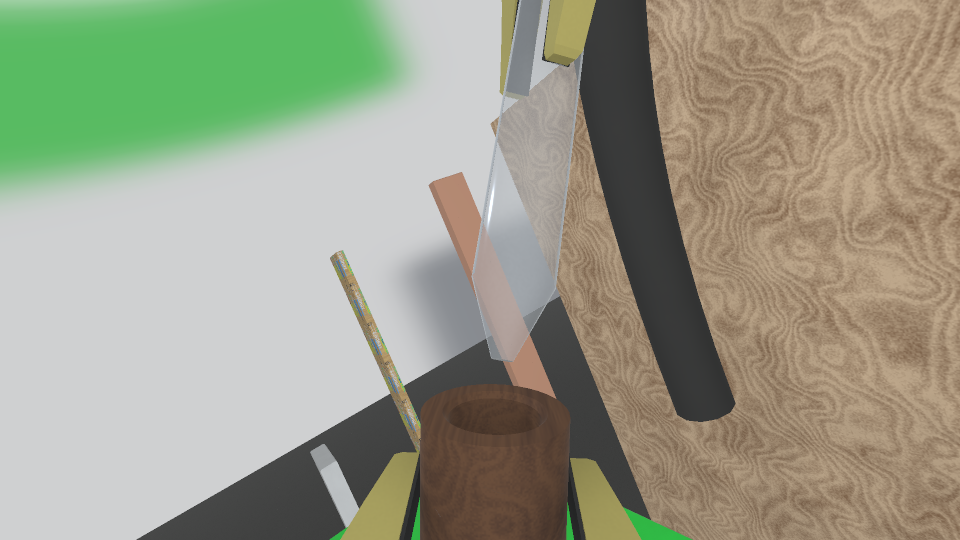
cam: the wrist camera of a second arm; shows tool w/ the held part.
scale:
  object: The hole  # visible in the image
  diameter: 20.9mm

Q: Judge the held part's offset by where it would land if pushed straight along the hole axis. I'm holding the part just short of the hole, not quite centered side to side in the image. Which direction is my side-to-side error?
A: Rightward.
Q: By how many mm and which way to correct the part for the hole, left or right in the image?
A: 1.4 mm left
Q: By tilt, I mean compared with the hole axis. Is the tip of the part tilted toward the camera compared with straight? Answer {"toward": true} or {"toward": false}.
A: {"toward": true}
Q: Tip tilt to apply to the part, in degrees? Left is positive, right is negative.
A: -7°
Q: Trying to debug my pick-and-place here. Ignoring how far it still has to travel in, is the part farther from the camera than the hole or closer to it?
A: Closer
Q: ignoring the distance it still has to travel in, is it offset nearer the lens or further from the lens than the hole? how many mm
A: nearer the lens, 3.2 mm
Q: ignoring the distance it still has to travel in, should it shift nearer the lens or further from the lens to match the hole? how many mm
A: further from the lens, 3.2 mm
